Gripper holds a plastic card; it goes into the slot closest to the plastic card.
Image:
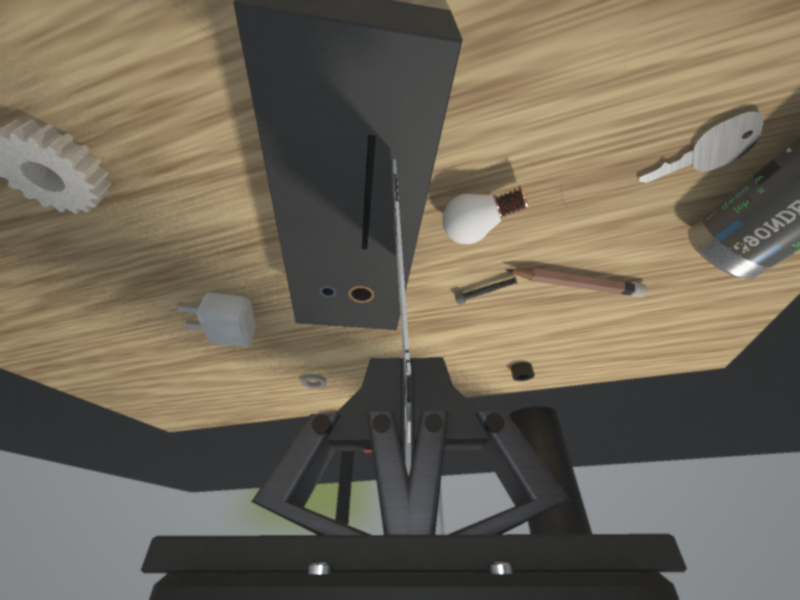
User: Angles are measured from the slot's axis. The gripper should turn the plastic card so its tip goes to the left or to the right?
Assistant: So the tip goes to the right.
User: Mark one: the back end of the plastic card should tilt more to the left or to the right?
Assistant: left
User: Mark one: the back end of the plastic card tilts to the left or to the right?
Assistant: right
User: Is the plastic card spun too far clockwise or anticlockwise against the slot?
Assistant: anticlockwise
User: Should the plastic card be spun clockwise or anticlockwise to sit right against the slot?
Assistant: clockwise
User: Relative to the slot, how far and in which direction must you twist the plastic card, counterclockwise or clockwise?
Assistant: Twist it 9° clockwise.
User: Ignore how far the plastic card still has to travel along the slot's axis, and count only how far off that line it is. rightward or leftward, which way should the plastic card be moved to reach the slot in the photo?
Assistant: leftward
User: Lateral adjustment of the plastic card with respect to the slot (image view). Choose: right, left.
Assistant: Left
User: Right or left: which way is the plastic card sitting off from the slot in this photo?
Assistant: right
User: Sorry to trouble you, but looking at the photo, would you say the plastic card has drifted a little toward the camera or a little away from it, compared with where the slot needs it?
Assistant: away
